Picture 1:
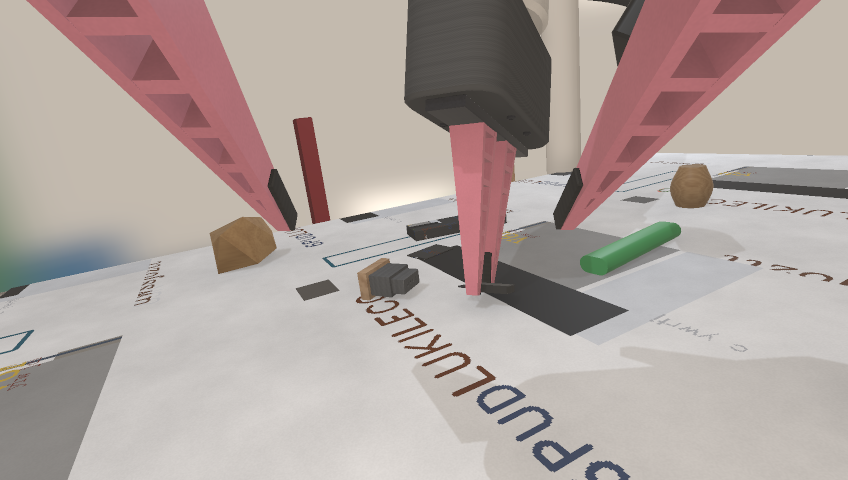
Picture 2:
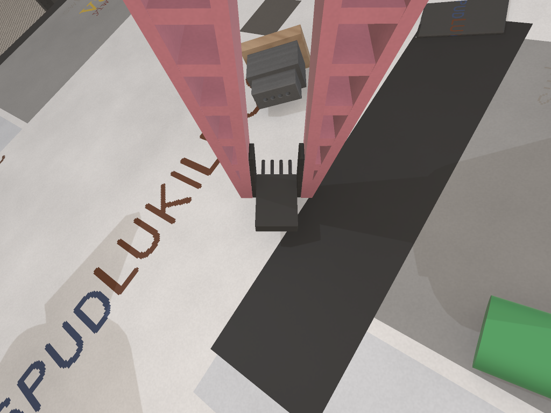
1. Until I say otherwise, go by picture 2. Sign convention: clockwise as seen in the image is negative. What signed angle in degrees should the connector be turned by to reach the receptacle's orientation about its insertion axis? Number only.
18.9
